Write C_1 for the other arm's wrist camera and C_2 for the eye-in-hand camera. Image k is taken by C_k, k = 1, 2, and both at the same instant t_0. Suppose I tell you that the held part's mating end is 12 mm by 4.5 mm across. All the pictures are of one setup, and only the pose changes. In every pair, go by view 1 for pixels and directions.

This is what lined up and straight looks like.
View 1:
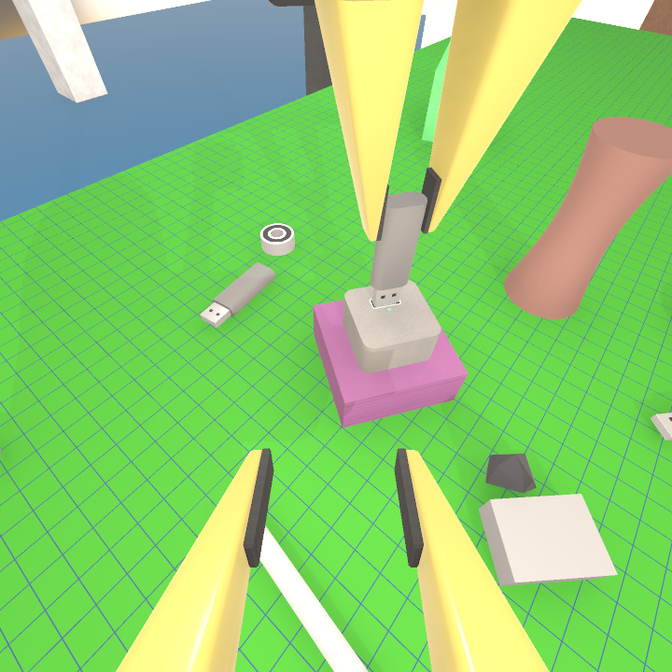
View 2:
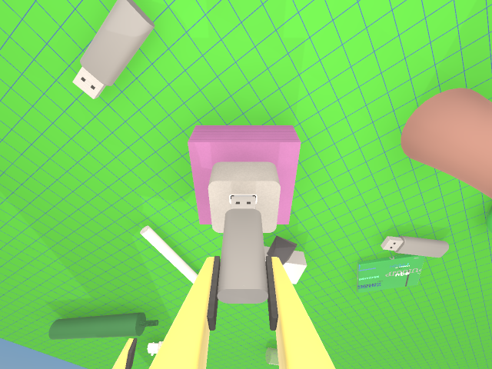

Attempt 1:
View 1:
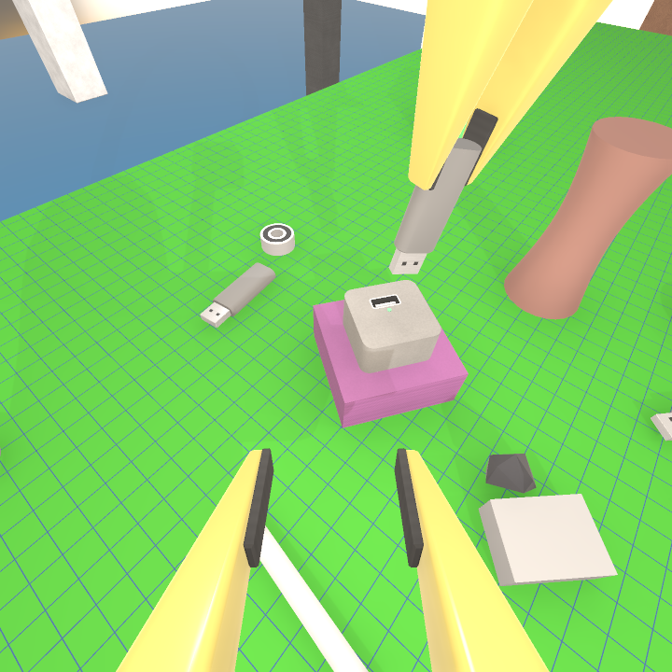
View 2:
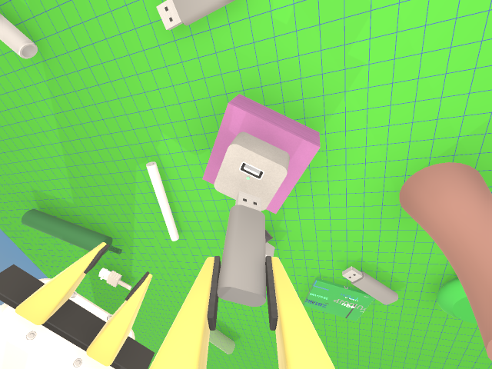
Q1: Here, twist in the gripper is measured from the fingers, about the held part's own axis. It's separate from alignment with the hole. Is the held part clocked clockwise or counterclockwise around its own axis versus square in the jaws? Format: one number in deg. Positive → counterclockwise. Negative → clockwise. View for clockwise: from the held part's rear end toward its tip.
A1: -21

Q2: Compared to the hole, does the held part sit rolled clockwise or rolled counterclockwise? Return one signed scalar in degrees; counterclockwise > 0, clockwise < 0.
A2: 0

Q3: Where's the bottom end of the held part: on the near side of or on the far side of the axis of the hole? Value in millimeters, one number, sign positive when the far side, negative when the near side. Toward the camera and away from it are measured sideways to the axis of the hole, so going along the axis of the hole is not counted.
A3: -0.2

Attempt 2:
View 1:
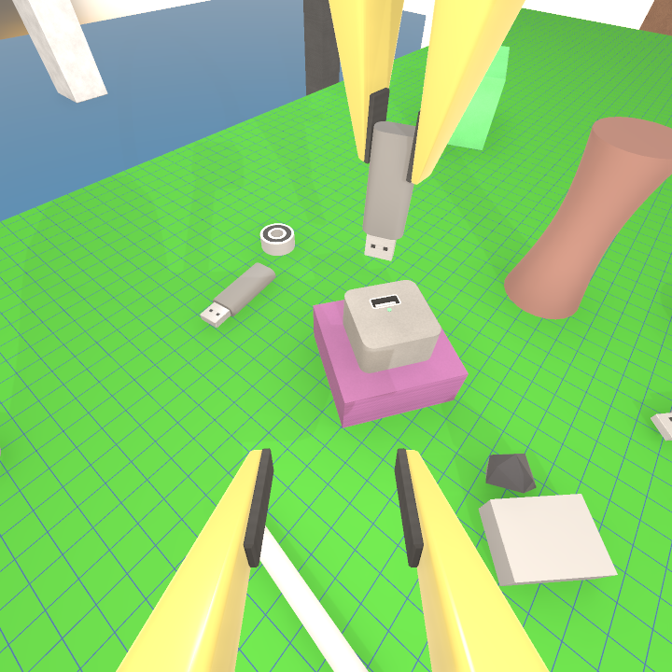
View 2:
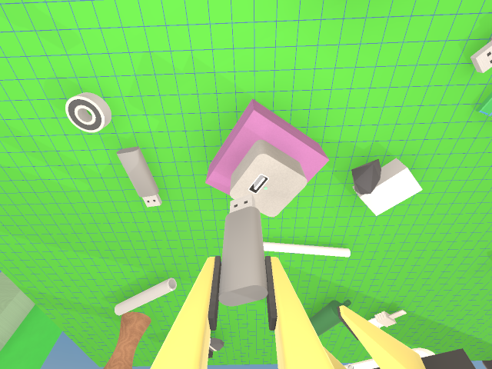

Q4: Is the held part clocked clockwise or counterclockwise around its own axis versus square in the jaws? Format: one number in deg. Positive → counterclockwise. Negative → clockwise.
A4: 24

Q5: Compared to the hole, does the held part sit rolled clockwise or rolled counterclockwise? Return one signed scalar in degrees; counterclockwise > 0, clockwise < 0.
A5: -33

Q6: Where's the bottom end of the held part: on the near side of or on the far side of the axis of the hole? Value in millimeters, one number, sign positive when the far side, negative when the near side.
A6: 7.6

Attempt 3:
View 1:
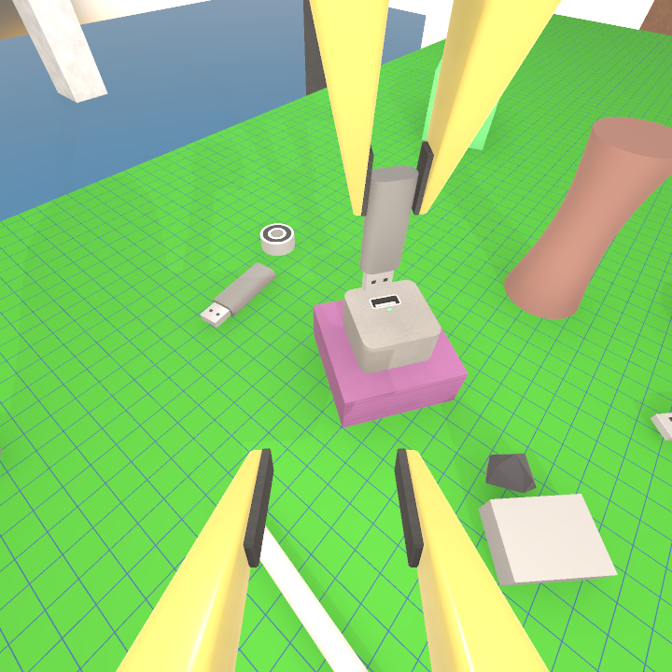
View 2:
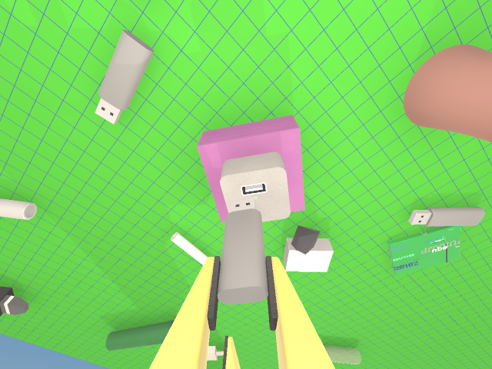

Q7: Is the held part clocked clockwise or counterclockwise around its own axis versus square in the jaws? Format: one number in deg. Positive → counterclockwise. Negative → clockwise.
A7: 12

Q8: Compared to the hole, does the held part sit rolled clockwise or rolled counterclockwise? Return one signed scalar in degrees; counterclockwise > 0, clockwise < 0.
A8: 1

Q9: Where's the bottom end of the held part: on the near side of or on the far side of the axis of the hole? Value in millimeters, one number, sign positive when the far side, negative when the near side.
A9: -2.2

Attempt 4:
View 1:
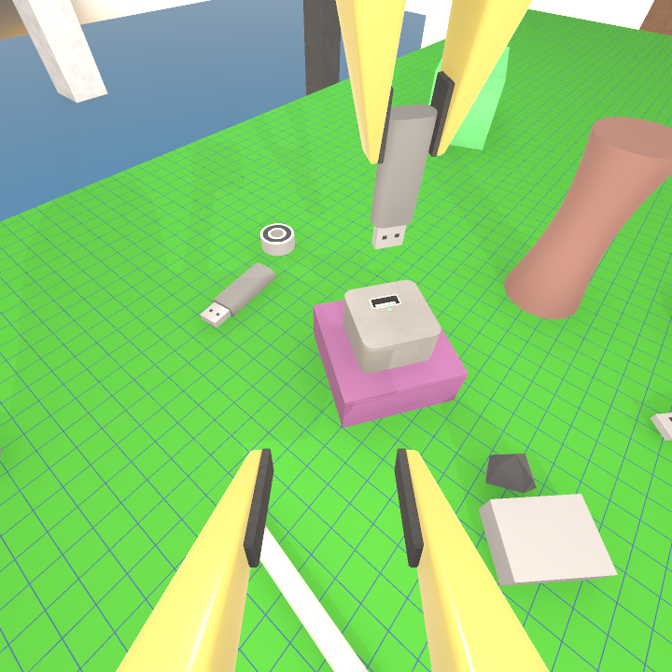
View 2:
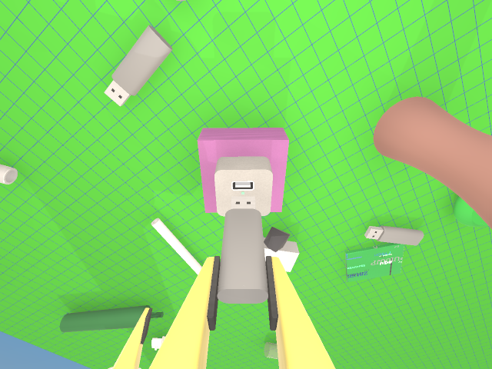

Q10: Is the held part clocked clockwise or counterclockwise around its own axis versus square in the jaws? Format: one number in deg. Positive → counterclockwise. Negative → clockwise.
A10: 0

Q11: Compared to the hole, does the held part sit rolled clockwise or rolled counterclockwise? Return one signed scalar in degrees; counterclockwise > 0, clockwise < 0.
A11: 0

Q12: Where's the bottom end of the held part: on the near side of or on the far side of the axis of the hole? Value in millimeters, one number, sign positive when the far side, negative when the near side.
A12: 7.2
